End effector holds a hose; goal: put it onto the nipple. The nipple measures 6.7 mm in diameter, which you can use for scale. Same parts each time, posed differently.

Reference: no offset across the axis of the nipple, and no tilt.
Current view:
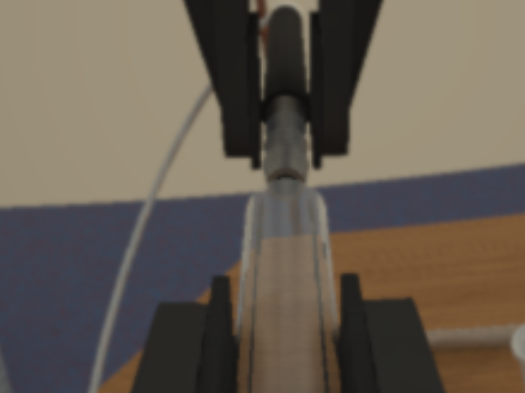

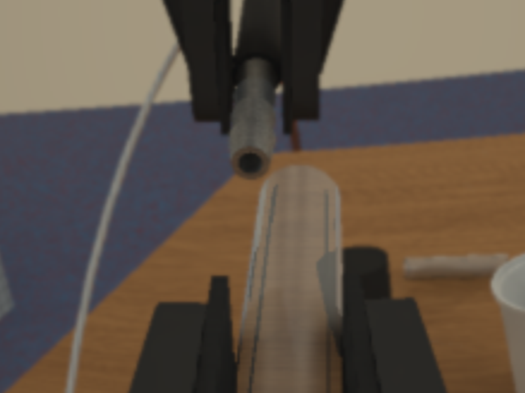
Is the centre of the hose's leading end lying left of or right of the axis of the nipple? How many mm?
6 mm right
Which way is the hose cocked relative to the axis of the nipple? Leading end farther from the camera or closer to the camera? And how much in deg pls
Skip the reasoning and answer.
2.7 degrees farther
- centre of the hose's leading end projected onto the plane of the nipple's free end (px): x=298, y=163

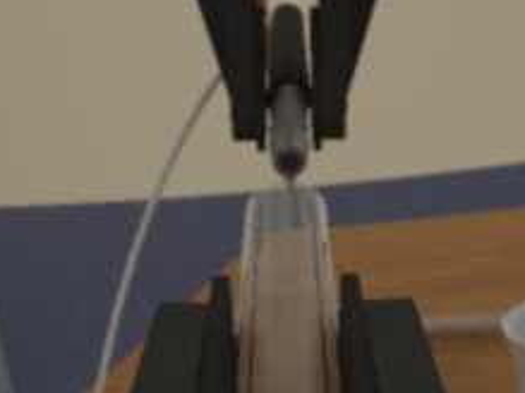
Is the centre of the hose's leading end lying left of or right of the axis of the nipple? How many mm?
1 mm left
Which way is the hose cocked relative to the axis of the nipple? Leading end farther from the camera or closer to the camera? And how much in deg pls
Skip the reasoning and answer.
0.0 degrees
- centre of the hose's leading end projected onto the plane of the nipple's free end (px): x=285, y=149
